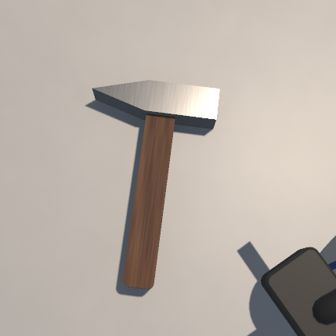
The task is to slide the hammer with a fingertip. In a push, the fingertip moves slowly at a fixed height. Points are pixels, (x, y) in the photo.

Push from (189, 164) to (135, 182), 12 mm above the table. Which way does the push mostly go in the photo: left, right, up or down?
left

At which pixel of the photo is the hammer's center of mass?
(165, 110)

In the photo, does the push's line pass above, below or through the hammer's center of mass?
Below it

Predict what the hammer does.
It slides, and turns clockwise by about 25° (seen from above).
